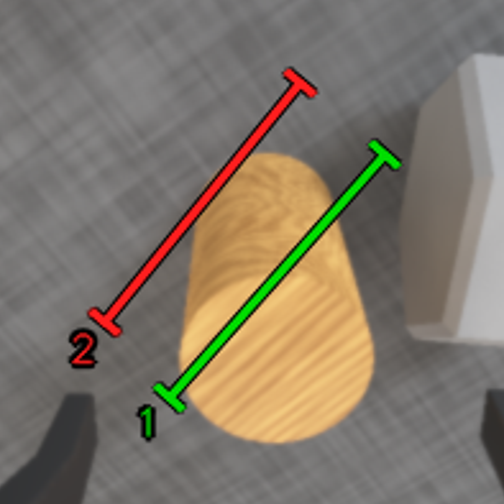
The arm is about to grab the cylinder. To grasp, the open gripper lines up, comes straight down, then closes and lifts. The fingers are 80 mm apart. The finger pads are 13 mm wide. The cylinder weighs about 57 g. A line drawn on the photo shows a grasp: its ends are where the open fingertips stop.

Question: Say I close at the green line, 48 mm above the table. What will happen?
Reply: It's held firmly, and lifts cleanly.
